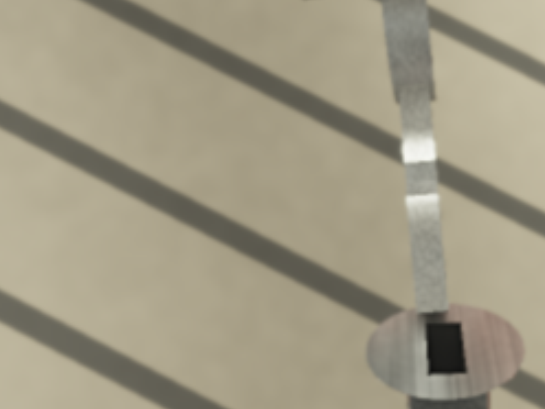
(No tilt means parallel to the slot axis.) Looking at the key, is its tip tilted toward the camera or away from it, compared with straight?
toward
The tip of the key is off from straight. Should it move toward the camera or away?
away
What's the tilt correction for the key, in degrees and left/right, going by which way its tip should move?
3° left
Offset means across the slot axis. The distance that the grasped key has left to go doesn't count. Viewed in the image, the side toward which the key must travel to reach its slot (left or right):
Right
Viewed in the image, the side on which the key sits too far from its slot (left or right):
Left
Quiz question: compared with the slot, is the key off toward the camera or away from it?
Away from it
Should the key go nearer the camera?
Yes
